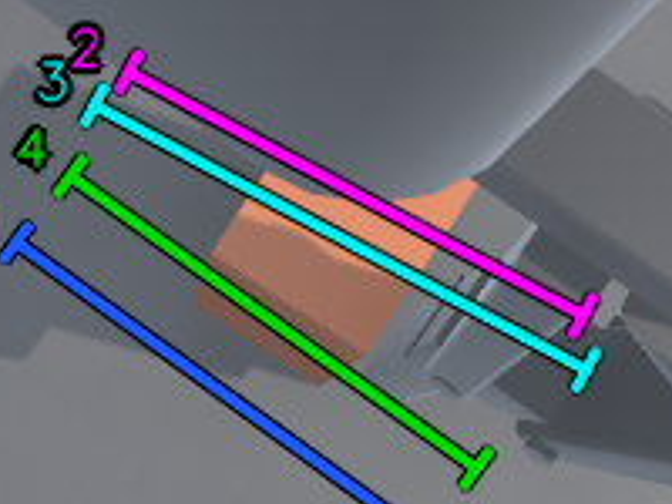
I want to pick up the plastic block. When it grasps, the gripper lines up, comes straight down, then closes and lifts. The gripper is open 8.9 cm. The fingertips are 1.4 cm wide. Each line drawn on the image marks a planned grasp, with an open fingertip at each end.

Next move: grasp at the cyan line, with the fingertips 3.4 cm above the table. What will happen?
It's held firmly, and lifts cleanly.
